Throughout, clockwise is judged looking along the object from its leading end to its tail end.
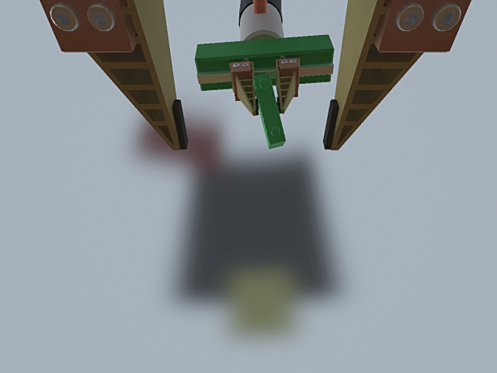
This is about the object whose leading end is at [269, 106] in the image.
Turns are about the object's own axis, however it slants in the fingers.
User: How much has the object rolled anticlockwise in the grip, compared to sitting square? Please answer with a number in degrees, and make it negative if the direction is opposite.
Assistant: +10
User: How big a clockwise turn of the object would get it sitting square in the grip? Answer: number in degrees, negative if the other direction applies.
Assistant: +10
